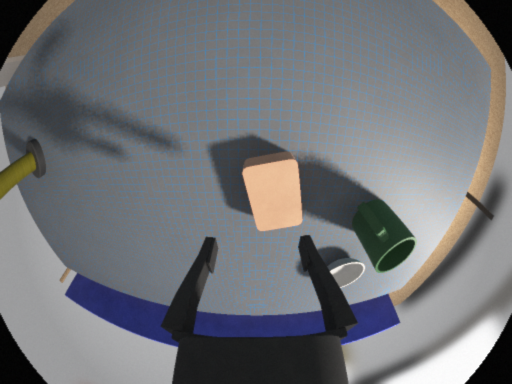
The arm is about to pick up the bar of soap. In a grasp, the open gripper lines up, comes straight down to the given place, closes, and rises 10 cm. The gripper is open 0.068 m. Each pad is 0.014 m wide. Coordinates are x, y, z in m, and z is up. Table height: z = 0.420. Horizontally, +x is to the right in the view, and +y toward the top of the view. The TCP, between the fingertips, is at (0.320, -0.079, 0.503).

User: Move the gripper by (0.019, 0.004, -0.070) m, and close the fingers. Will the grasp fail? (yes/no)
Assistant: no

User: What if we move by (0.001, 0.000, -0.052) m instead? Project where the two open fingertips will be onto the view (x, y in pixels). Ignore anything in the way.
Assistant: (226, 206) and (290, 205)

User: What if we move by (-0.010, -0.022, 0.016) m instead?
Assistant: (207, 271) and (286, 272)

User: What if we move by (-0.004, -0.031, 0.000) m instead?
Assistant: (218, 264) and (289, 263)

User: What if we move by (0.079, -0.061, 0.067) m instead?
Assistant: (309, 337) and (372, 320)

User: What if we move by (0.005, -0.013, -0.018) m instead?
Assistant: (227, 238) and (298, 237)

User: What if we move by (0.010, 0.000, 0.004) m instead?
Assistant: (228, 247) and (311, 244)

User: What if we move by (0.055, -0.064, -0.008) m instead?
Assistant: (276, 275) and (332, 270)

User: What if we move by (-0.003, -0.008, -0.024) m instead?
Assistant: (219, 229) and (289, 228)
